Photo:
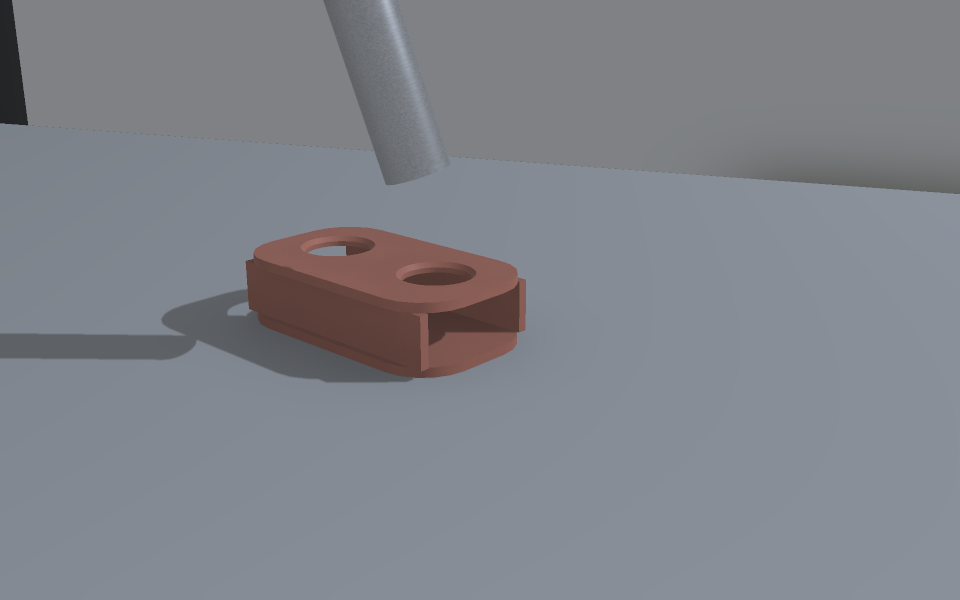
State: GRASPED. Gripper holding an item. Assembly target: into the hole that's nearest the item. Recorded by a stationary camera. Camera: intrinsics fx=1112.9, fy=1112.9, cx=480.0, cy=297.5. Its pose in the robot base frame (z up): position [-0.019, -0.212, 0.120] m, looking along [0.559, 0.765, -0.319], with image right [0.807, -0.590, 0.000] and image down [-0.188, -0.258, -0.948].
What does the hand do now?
Swing the item's upper end 17 degrees to the right and 4 degrees nearer to the camera, pivoting on its tip. Shift the item 4.7 mm to the right and 2.7 mm further from the camera. Then push it straight in.
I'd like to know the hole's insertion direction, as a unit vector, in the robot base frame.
[0.00, 0.00, -1.00]
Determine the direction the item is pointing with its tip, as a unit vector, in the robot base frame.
[0.21, -0.22, -0.95]
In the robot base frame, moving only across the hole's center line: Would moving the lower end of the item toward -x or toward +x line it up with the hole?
+x
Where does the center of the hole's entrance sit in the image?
(436, 273)
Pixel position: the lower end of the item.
(418, 173)
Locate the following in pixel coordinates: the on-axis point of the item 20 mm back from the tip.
(395, 105)
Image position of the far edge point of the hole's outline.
(435, 263)
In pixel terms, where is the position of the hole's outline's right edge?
(471, 272)
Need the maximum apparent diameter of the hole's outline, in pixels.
70
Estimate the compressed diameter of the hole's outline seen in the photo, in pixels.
21
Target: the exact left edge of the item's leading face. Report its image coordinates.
(385, 183)
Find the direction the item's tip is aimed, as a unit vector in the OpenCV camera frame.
[0.30, 0.92, 0.26]
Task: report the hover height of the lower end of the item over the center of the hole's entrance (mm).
30.4
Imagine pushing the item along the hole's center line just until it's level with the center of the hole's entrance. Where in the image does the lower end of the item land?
(419, 276)
